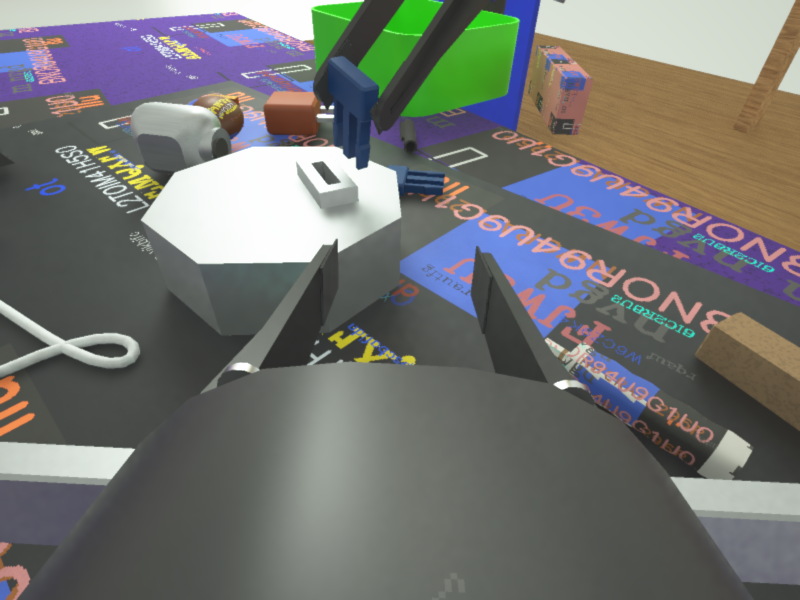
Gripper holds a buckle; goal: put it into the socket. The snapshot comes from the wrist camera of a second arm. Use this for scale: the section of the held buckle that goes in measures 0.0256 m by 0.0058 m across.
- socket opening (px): x=325, y=172
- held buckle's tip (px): x=350, y=155
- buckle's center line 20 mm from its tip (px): x=351, y=116
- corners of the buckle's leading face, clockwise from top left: x=333, y=145, x=343, y=142, x=368, y=167, x=358, y=170
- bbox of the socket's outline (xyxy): [310, 160, 341, 185]
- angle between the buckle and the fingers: 60°
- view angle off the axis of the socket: 65°
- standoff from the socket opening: 6 mm
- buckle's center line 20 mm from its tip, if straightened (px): x=348, y=113
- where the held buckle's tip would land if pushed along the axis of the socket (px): x=351, y=168
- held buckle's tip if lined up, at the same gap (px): x=324, y=160

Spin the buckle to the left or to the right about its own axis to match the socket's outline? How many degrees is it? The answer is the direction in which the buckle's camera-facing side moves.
left, 10°

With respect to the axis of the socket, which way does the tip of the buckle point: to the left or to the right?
left

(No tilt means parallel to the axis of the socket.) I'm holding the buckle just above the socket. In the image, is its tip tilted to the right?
No

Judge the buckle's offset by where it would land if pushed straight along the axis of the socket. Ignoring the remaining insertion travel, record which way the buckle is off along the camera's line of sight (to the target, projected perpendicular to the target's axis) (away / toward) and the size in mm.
Away, 4 mm

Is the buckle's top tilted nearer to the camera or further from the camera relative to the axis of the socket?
nearer

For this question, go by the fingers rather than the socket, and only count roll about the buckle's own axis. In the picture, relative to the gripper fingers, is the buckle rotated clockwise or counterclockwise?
It's rotated clockwise.

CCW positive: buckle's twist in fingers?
-21°
